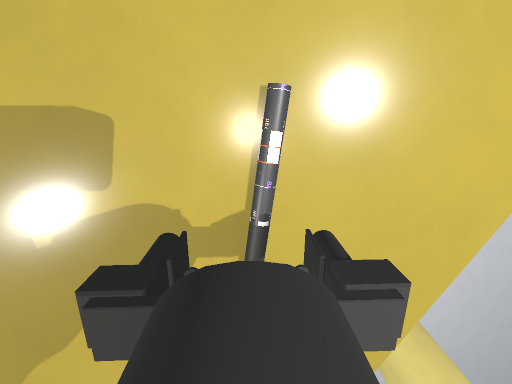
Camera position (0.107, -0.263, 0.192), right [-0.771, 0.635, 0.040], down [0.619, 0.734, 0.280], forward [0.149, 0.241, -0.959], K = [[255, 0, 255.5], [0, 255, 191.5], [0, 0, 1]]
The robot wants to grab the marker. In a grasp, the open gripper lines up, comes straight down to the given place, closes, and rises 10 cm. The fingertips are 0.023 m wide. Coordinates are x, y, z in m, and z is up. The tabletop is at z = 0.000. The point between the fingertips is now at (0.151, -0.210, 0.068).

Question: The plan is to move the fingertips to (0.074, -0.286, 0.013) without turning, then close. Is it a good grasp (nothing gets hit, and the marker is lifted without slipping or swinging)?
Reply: No.

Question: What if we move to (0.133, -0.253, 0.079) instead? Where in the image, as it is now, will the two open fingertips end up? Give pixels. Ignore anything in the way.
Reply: (145, 173) and (285, 172)

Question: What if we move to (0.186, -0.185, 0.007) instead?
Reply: (194, 258) and (271, 257)

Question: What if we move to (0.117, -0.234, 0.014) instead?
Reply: (216, 159) and (305, 158)

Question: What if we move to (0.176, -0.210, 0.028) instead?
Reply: (174, 243) and (264, 241)
